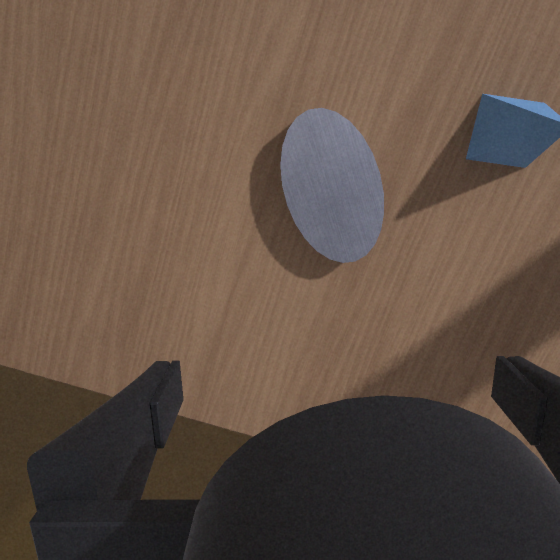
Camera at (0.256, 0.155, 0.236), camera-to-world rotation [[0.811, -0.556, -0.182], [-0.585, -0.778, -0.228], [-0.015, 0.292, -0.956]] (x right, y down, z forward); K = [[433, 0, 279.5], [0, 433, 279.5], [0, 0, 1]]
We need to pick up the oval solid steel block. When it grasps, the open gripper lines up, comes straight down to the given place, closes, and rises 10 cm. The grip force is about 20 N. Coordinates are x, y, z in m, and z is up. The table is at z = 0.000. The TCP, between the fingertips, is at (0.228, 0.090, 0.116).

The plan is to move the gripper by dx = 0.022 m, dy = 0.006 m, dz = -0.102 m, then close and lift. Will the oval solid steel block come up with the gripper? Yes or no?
No
